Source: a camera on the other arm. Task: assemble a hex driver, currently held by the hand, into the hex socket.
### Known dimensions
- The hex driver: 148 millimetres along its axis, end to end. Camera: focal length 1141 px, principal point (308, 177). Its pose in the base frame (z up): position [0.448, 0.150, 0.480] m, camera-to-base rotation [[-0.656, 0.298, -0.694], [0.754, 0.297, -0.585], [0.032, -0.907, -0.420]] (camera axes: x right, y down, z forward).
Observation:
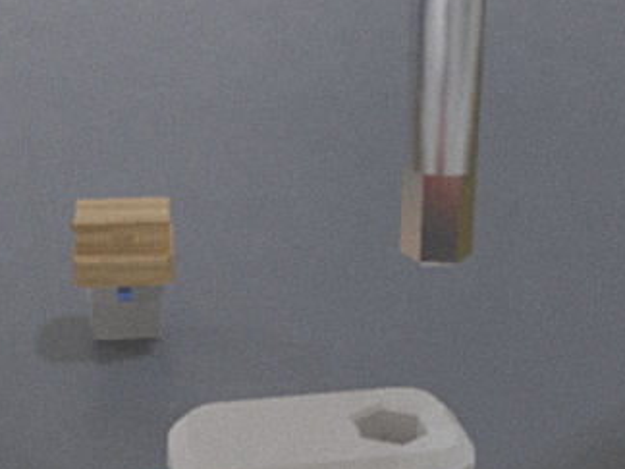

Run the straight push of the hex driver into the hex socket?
Not yet. Swing the hex driver's back end 2 degrees closer to the camera, pivoting on its tip. Turn it 16 degrees clockwise, as seen from its back end. Shift the hex driver 4 mm left and 3 mm closer to the camera. Then slide it straight in.
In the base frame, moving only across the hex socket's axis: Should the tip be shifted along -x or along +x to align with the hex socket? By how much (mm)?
+x, 4 mm
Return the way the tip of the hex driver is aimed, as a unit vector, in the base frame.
[0.12, 0.13, -0.98]
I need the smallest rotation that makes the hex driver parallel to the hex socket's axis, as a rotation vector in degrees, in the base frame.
[-1, 2, 0]
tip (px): (435, 256)
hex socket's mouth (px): (391, 423)
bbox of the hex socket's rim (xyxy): [355, 405, 427, 441]
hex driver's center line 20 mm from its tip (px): (444, 71)
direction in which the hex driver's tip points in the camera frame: [-0.02, 0.97, 0.25]
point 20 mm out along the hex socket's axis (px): (397, 252)
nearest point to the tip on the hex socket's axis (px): (397, 263)
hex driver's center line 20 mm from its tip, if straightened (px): (444, 73)
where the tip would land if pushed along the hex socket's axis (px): (428, 414)
